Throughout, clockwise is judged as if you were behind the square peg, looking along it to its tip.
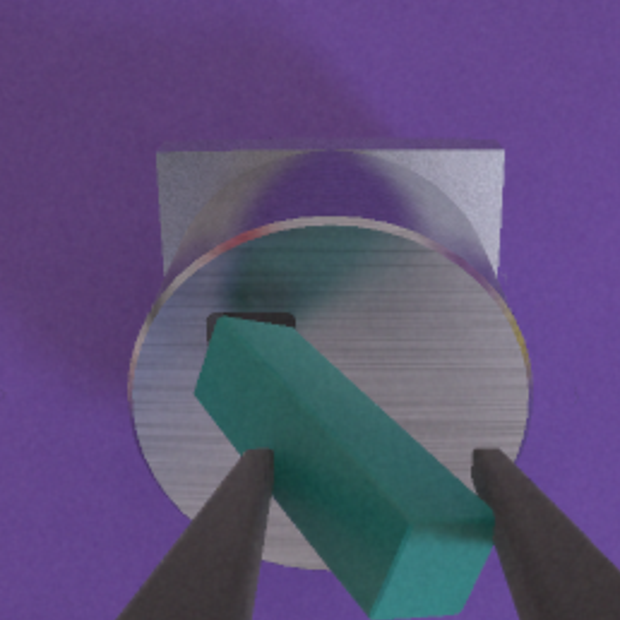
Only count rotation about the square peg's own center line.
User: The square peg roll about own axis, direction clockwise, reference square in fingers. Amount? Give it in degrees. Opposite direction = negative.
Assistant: 21.9
